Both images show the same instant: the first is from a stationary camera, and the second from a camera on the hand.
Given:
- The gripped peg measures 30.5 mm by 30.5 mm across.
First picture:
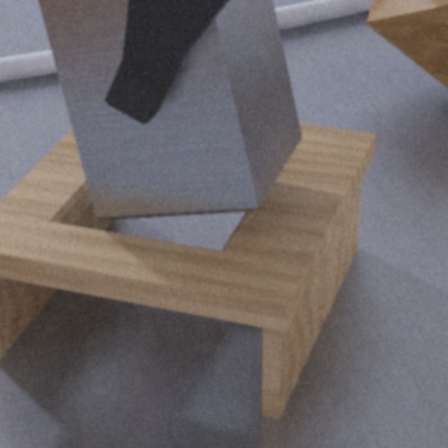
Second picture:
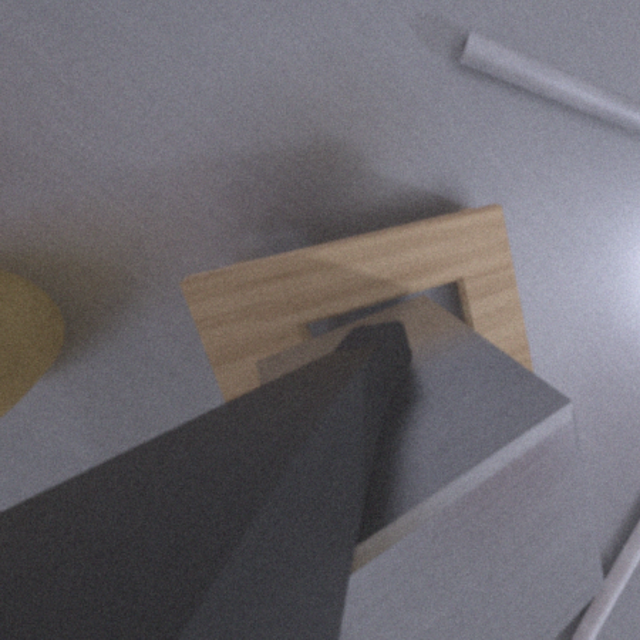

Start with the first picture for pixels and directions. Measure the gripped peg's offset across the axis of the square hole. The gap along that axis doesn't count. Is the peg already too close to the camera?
Yes
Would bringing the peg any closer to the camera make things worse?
Yes
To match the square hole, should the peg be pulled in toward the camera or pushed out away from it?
Pushed out
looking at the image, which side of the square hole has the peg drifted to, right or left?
right
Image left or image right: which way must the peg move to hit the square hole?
Image left
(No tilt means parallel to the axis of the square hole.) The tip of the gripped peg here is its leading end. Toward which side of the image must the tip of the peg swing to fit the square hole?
Left
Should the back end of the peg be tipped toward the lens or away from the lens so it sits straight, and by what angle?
Toward the lens, 6°
